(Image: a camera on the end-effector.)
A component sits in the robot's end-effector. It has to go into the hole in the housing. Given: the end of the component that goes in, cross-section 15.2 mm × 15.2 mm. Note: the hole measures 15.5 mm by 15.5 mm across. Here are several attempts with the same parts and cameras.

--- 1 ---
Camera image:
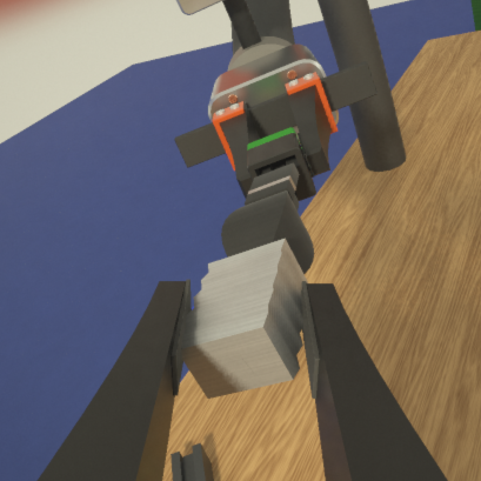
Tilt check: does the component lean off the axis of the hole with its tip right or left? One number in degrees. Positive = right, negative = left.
11

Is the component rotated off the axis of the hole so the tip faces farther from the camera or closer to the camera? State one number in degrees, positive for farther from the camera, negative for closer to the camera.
-3

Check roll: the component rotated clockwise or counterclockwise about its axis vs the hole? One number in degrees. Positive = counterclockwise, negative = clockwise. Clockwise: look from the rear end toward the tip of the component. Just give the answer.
4

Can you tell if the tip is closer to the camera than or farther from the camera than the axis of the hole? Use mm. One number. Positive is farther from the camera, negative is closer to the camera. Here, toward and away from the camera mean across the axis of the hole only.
0.0

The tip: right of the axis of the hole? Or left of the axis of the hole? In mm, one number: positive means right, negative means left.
0.0

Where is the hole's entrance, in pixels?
(282, 180)

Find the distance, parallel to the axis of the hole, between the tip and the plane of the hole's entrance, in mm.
6.6 mm

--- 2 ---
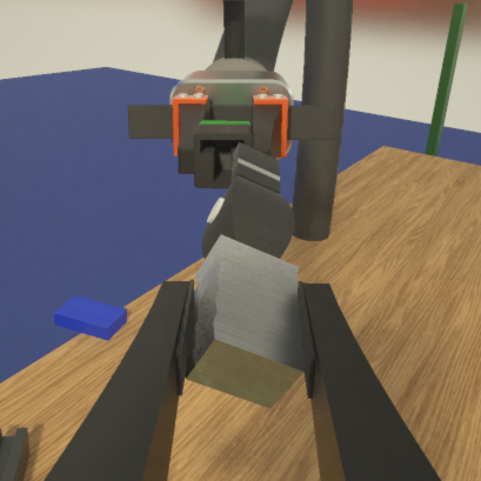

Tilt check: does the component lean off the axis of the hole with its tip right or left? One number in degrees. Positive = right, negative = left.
1

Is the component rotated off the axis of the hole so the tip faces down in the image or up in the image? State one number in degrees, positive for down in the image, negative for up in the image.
-17

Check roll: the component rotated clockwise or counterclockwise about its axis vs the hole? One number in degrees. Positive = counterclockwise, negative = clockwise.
-27

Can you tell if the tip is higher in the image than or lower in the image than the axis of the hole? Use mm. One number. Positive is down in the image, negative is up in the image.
1.2

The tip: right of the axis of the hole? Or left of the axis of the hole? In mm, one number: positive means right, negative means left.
9.4

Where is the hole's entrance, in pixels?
(222, 161)

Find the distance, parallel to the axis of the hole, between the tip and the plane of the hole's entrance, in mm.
Unclear when looking along the axis: about 0 to 11 mm. A side view would help.

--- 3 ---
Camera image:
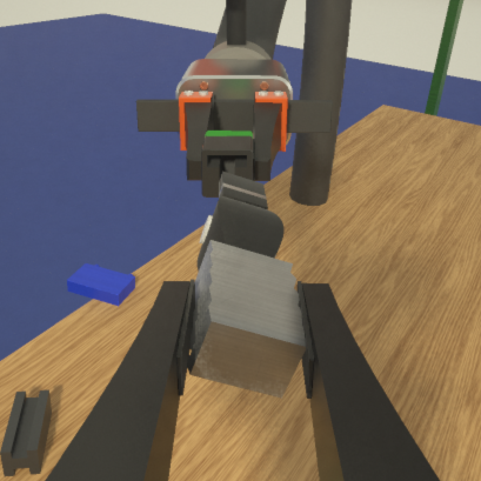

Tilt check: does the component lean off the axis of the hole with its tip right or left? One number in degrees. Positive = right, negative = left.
-3

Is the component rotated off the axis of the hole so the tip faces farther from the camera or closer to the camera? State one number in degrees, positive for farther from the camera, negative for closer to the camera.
-1

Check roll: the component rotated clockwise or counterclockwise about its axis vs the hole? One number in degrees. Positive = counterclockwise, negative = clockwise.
-19

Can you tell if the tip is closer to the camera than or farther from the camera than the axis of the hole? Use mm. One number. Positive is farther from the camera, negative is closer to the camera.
0.4

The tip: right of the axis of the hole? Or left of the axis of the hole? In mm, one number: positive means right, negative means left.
4.1

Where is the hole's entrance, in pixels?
(227, 174)

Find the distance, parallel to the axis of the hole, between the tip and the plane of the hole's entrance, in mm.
20.2 mm

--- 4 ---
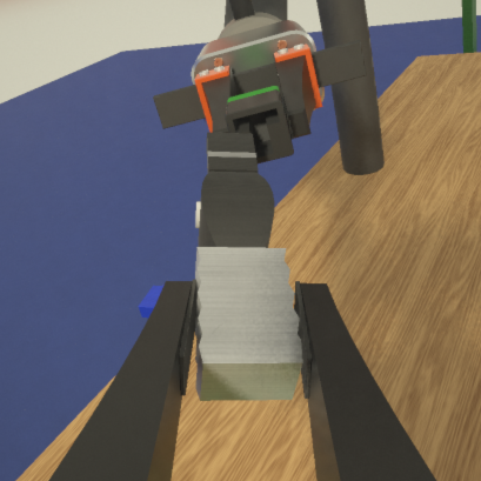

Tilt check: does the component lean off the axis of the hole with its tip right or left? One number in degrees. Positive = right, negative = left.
-5

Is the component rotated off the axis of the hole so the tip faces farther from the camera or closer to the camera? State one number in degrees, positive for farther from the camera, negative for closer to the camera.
-18

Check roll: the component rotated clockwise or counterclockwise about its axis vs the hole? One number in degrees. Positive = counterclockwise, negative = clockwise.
-20

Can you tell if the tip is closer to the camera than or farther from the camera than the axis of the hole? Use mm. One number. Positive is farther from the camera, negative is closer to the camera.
4.4

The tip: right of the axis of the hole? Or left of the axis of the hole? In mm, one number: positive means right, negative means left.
-10.8

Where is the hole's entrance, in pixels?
(259, 135)

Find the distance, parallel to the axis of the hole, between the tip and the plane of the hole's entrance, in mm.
4.7 mm

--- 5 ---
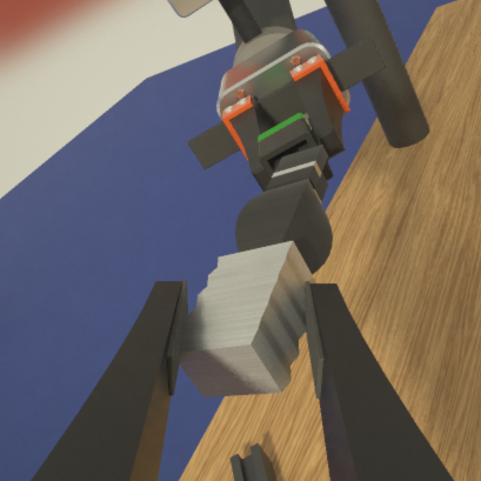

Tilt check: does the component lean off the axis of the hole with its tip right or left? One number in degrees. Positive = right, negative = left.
21

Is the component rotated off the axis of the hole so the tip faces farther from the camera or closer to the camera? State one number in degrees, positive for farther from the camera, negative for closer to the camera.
-7

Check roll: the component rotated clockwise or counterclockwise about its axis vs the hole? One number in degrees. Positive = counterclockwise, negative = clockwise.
-4

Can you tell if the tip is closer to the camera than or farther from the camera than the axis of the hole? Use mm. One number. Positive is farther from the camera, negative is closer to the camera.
-1.3

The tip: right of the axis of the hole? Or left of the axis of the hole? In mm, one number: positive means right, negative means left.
5.0

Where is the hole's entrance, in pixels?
(296, 167)

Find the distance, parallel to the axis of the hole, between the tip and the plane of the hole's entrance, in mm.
7.9 mm

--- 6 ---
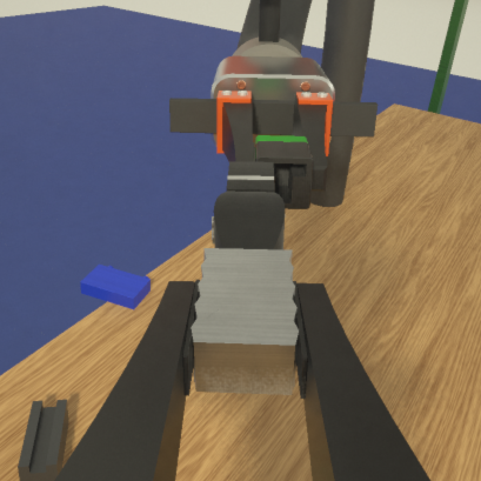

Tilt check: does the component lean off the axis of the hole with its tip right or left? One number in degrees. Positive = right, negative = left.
2

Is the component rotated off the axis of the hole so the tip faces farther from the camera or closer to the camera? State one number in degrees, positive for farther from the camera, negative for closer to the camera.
-6

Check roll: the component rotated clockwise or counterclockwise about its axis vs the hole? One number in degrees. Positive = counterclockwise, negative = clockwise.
1

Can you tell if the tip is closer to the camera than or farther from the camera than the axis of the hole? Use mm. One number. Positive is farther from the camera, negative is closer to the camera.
-3.9

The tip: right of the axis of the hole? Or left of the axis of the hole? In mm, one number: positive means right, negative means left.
-11.4

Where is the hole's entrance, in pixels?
(283, 183)

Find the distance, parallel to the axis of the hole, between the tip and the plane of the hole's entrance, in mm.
3.8 mm

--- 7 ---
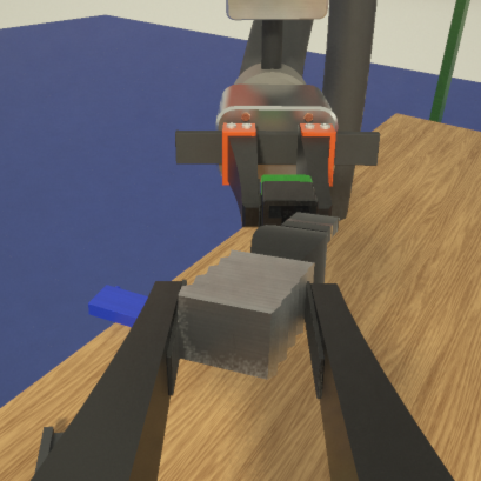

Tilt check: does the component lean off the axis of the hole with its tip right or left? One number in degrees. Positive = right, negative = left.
17

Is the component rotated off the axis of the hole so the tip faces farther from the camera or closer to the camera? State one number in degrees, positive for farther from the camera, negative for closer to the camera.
15

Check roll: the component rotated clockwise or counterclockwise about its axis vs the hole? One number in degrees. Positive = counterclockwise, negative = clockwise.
0

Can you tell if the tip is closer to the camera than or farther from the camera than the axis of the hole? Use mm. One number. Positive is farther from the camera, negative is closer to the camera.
2.5

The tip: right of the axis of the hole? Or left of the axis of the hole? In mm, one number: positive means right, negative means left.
8.9

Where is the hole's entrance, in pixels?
(289, 224)

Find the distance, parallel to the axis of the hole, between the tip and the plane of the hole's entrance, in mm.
7.0 mm
